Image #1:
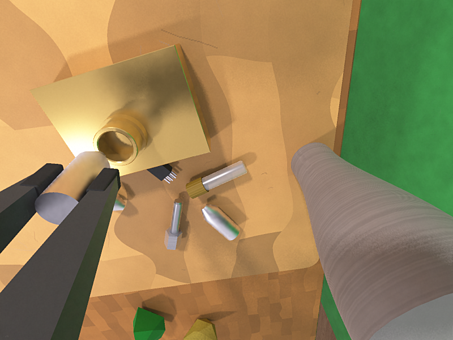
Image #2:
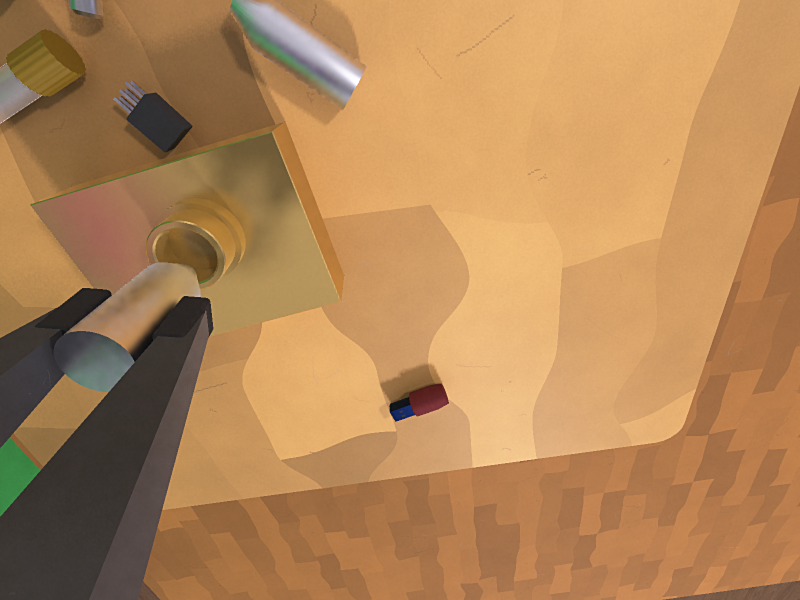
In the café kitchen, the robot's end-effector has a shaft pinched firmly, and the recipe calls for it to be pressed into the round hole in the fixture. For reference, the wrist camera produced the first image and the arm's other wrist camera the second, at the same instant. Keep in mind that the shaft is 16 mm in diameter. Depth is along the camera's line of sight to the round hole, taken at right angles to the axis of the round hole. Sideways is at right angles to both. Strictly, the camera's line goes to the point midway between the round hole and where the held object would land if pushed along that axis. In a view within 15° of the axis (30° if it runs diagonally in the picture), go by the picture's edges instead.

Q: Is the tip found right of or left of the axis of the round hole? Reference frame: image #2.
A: Right
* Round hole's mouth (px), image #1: (115, 147)
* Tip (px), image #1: (99, 156)
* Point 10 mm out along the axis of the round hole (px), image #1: (108, 155)
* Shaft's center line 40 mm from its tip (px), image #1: (62, 206)
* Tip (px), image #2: (186, 273)
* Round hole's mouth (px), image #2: (186, 257)
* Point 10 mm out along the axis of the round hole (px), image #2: (173, 271)
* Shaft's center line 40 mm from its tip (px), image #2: (101, 357)
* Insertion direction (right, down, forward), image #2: [-0.07, -0.51, 0.86]
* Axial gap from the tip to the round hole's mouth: 11.2 mm
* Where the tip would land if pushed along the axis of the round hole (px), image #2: (199, 257)
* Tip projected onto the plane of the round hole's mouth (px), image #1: (107, 147)
